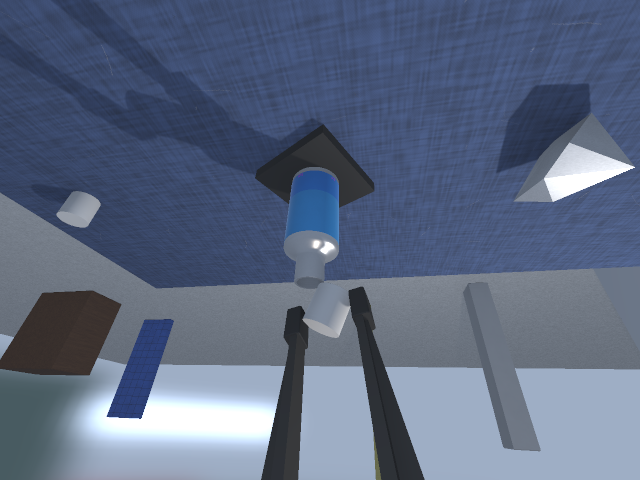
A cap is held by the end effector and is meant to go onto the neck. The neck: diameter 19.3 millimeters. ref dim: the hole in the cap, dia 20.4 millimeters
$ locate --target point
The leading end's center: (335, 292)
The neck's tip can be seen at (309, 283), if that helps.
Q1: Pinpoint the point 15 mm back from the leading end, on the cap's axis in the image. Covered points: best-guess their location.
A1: (326, 313)
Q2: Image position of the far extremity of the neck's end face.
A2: (309, 289)
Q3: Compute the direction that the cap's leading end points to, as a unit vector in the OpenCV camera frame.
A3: [0.40, -0.78, 0.49]
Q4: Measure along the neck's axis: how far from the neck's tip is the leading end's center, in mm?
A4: 4.4 mm
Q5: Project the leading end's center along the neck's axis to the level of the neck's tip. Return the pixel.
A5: (335, 285)
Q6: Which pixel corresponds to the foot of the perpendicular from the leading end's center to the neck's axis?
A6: (308, 289)
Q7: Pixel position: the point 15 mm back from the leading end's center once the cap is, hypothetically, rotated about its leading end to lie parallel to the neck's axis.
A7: (335, 315)
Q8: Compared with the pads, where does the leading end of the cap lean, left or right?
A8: Right
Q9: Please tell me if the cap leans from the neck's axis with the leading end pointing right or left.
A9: Right
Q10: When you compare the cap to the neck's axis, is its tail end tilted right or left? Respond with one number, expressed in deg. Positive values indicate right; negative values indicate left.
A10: -21
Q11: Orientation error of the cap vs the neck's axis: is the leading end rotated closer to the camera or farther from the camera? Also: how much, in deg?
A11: 2 deg closer
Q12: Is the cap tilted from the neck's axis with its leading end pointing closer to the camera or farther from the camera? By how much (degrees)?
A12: 2 deg closer
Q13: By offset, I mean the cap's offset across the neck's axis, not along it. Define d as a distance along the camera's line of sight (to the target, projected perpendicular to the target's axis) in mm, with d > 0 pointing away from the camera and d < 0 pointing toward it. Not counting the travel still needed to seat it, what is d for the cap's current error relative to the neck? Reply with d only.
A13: 2.4
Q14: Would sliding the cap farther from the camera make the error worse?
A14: Yes
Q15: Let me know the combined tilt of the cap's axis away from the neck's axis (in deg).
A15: 21
